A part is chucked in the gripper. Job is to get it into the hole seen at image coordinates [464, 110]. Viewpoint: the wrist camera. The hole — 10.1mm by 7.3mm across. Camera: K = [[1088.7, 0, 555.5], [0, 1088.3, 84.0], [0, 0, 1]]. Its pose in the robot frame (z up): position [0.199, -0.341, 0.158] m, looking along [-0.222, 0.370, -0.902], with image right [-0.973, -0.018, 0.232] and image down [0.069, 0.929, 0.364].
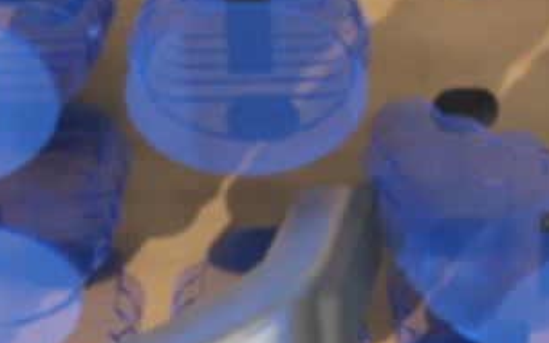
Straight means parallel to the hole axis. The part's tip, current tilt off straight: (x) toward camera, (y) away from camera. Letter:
x
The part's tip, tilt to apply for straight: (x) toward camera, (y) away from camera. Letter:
y
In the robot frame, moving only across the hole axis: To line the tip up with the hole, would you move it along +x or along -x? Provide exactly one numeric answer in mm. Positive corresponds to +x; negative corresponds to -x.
-10
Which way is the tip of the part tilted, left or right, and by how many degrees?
Left, 14 degrees
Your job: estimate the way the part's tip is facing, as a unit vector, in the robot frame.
[0.25, -0.02, -0.97]
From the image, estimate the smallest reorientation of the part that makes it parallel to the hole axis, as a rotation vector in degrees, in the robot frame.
[1, 15, 0]
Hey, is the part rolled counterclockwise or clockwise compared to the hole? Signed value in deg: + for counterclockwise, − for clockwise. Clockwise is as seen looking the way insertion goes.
2
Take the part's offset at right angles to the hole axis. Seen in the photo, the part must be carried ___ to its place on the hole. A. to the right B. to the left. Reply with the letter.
A
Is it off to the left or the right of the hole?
left
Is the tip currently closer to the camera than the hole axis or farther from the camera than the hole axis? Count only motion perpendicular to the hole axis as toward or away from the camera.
closer
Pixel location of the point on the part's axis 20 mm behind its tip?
(460, 185)
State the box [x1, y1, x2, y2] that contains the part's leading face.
[369, 98, 433, 146]
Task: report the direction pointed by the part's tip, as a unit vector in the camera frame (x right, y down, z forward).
[-0.47, -0.35, 0.81]
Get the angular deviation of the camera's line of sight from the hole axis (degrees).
25
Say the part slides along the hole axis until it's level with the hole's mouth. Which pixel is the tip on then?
(397, 106)
